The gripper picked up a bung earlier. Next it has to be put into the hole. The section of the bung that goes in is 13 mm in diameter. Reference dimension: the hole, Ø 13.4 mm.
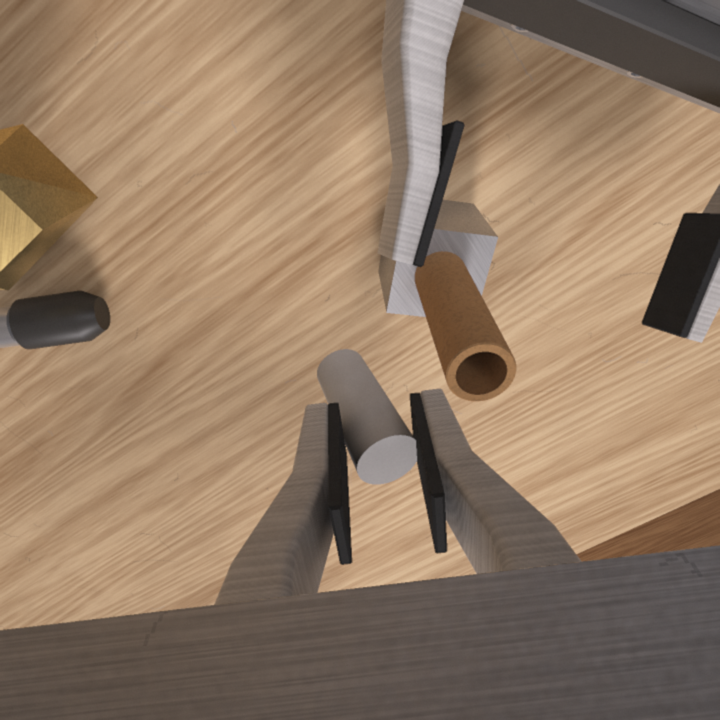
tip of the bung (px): (340, 369)
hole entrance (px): (481, 373)
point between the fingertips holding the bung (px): (377, 424)
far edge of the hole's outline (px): (484, 394)
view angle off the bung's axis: 42°
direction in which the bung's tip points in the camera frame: [-0.34, -0.58, 0.74]
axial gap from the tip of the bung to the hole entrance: 3.6 mm
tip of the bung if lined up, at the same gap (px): (484, 381)
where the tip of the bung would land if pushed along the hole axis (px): (340, 361)

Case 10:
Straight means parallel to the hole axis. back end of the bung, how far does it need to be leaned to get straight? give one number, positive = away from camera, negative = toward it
-9°

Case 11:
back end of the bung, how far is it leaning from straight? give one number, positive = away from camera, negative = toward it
+9°

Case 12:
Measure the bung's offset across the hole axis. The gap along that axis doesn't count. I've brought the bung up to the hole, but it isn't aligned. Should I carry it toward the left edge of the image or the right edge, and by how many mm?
The right edge, 34.0 mm

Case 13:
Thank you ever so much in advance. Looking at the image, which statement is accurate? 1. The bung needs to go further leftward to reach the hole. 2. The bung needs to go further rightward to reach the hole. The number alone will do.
2

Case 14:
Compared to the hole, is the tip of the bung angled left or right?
Left.

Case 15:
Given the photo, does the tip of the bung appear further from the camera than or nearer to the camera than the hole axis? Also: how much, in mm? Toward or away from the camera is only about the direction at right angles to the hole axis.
nearer, 13.5 mm
